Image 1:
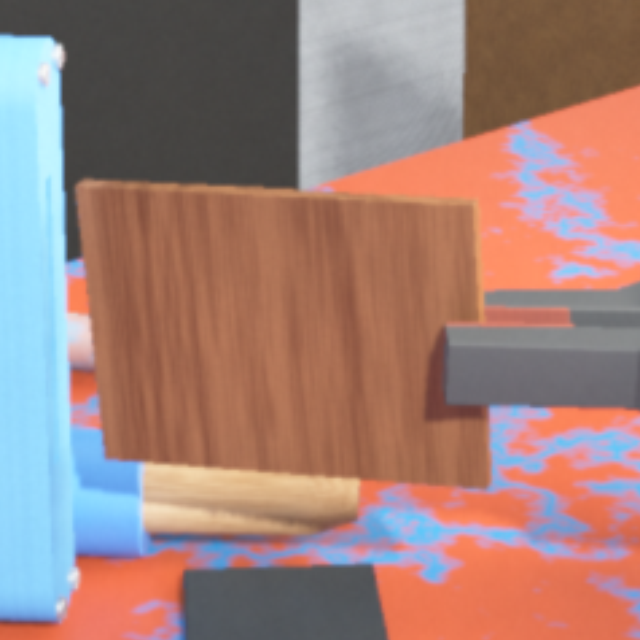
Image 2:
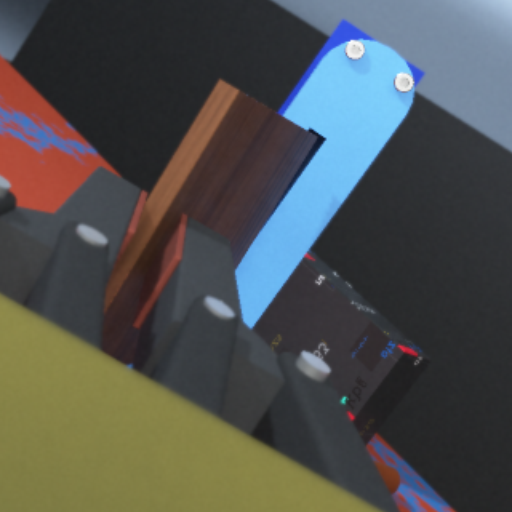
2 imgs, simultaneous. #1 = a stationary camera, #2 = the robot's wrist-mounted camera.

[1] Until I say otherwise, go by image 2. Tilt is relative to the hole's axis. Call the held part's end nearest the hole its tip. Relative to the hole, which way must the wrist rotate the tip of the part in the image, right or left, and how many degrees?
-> Left, 10 degrees

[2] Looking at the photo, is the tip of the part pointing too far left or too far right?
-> It's pointing too far right.

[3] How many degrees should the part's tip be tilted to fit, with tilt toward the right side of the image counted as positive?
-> -10°

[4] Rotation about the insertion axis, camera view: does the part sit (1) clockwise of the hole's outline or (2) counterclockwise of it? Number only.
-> 2

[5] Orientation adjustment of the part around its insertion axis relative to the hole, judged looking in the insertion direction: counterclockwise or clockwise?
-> clockwise

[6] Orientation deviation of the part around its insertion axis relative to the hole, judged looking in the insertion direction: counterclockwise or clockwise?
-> counterclockwise

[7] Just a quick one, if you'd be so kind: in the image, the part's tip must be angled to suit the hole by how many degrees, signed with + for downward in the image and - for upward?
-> -10°

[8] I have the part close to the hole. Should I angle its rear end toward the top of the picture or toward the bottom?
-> Bottom

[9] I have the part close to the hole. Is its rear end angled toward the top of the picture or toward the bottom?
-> Top
